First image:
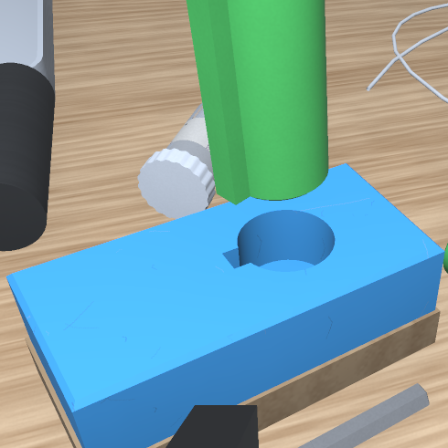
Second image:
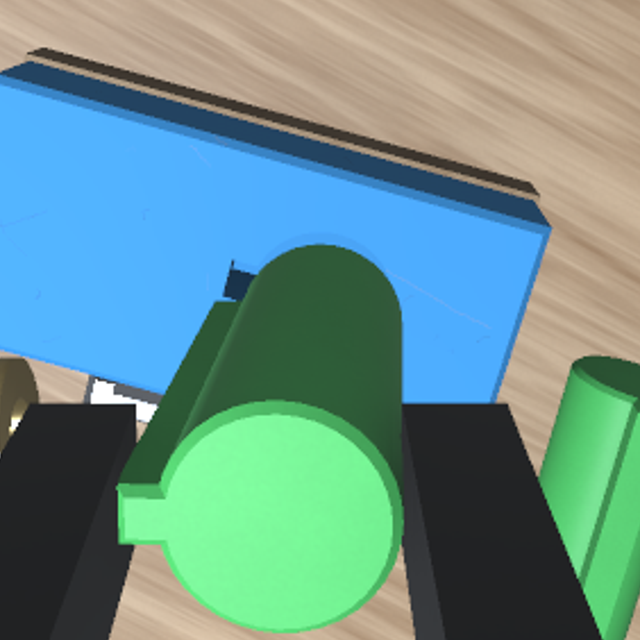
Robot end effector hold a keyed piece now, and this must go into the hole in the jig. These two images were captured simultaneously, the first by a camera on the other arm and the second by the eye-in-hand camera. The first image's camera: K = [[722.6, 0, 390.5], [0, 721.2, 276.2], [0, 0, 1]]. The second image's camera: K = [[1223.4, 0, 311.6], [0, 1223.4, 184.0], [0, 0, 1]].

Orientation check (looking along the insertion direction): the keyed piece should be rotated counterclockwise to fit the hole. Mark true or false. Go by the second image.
False
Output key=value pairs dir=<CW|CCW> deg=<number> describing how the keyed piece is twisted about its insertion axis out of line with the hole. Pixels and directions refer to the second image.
dir=CCW deg=15
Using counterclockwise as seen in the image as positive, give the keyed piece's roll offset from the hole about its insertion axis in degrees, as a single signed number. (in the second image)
15
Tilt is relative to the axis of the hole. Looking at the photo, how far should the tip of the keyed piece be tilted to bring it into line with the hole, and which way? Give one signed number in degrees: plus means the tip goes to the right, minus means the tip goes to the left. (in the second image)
-2°
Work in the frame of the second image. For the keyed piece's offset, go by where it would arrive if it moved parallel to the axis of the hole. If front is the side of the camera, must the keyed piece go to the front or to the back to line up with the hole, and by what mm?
To the back, 3.6 mm.
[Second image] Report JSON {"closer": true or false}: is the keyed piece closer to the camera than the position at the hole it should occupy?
{"closer": true}
